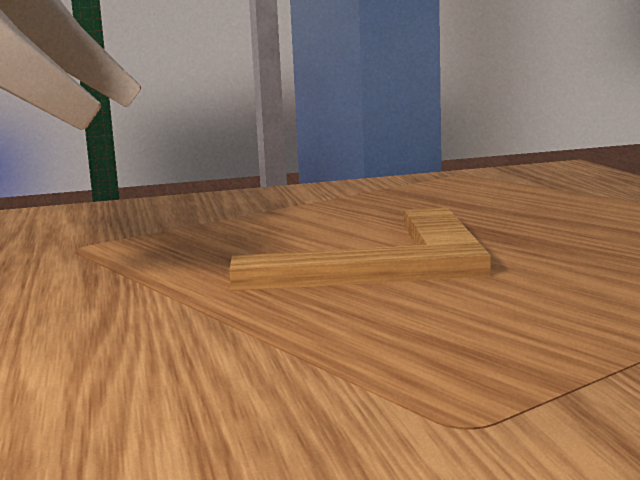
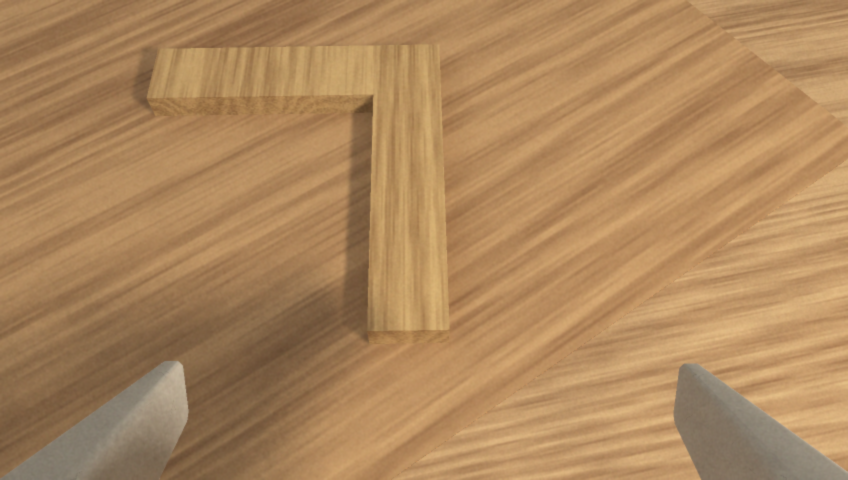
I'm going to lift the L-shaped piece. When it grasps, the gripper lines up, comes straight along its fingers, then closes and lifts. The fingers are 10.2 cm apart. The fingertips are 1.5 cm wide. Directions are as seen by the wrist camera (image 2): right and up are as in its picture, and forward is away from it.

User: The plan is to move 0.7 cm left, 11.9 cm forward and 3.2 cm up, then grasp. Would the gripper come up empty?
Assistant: No
